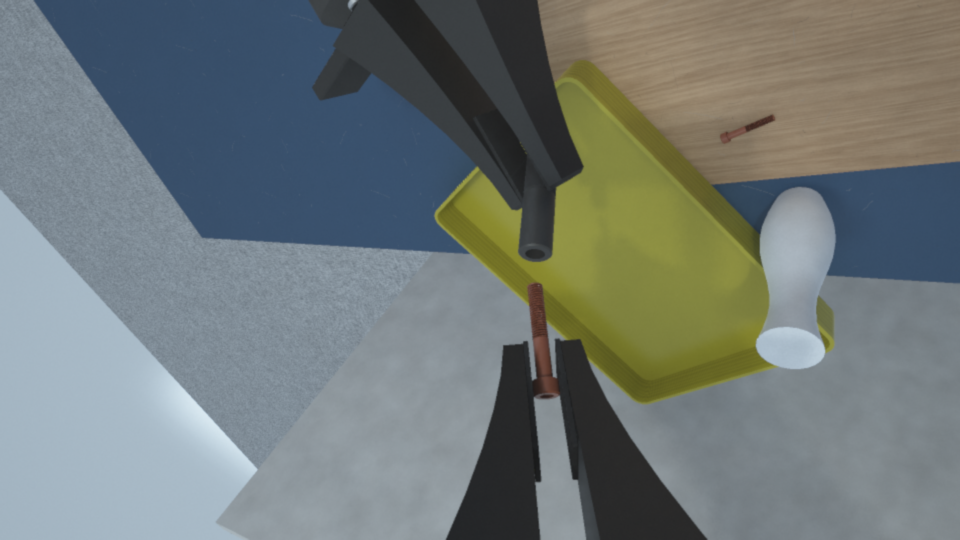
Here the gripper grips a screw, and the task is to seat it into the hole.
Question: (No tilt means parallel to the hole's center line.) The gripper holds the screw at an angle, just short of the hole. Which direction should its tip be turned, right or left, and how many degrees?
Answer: Right, 9 degrees
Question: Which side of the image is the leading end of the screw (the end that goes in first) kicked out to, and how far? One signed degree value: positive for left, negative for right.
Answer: 9°
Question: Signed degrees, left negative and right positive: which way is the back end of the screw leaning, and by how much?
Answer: +9°
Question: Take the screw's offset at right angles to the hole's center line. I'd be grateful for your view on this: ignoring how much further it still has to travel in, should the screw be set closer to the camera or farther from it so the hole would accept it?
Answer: closer
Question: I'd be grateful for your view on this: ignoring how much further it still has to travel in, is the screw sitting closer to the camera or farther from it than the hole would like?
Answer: farther
